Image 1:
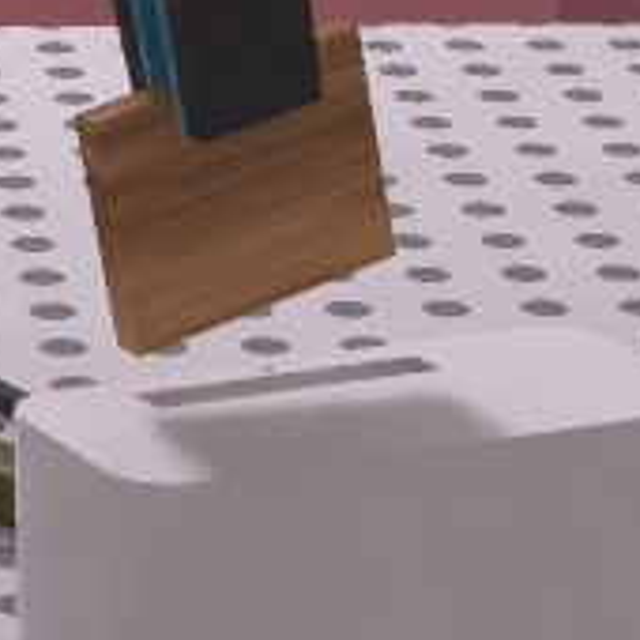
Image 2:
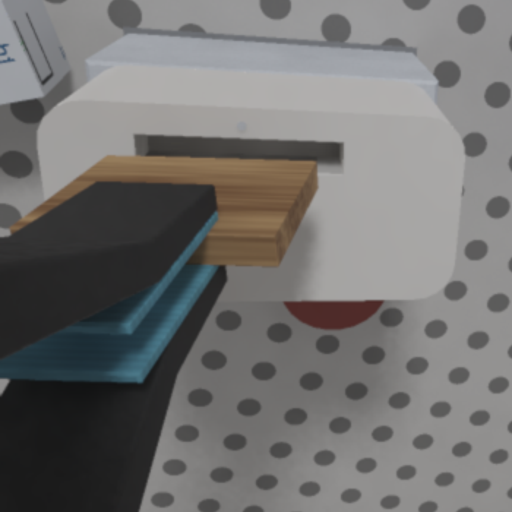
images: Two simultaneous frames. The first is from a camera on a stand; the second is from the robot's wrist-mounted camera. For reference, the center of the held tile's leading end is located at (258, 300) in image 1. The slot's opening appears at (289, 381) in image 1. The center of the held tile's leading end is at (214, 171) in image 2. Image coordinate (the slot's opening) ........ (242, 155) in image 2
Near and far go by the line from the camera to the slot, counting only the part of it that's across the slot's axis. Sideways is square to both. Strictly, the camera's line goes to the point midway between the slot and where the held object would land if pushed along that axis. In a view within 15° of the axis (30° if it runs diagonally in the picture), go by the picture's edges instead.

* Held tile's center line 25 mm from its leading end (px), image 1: (229, 141)
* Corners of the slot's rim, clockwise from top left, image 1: (135, 394), (415, 355), (441, 368), (158, 408)
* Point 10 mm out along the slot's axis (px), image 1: (289, 314)
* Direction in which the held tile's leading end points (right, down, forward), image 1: [0.20, 0.92, 0.33]
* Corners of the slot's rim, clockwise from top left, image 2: (133, 134), (343, 142), (343, 174), (136, 168)
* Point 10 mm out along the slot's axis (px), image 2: (239, 168)
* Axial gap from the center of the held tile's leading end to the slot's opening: 12.6 mm
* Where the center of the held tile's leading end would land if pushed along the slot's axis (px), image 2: (220, 154)
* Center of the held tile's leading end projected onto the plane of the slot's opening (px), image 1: (259, 385)
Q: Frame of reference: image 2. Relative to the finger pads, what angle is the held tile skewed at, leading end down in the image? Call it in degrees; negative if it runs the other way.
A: 0
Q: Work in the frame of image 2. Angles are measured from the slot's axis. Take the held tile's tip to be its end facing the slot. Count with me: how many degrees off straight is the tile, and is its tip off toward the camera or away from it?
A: 8 degrees, toward the camera.
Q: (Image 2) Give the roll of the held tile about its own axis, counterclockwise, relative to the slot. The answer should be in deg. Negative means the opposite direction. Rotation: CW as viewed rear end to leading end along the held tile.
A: 4
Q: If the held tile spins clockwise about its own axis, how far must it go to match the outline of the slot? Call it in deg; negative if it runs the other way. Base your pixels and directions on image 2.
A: 4
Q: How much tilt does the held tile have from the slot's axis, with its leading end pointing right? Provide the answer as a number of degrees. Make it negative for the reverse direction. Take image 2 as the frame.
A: 10
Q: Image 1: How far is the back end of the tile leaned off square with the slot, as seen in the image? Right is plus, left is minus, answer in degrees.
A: -9°
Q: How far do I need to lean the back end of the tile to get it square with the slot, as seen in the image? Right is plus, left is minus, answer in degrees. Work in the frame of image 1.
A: 9°
